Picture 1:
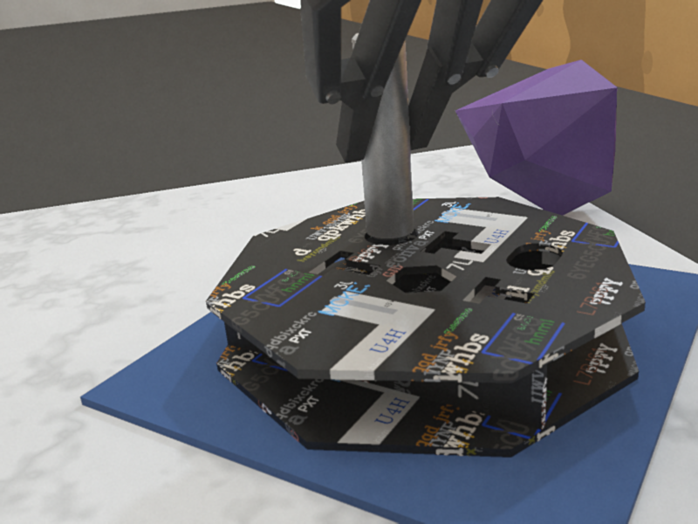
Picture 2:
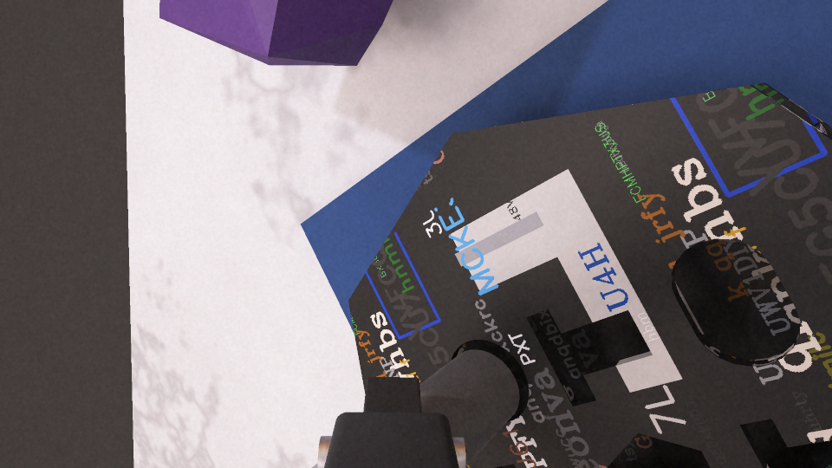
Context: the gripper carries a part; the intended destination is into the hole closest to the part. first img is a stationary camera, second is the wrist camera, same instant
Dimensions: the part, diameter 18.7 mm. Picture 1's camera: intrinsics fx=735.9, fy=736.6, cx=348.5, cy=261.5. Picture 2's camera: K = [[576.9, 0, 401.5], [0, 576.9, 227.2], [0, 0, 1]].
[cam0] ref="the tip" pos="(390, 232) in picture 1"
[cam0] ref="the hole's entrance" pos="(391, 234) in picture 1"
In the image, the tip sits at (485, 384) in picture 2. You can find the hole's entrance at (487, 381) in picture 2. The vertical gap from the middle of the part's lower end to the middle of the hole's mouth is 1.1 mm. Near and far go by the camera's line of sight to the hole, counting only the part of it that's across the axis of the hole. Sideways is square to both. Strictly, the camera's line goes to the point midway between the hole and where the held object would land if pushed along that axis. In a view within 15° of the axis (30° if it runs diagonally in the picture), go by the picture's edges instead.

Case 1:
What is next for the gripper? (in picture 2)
It's lined up and straight, so guide it straight in.
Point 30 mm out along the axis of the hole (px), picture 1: (386, 160)
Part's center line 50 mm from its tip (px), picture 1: (382, 104)
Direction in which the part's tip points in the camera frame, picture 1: [0.08, 0.91, 0.40]
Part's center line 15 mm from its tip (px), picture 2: (453, 413)
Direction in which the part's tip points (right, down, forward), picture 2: [0.58, -0.21, 0.78]
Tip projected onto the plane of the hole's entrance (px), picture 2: (487, 382)
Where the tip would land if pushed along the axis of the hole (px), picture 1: (390, 234)
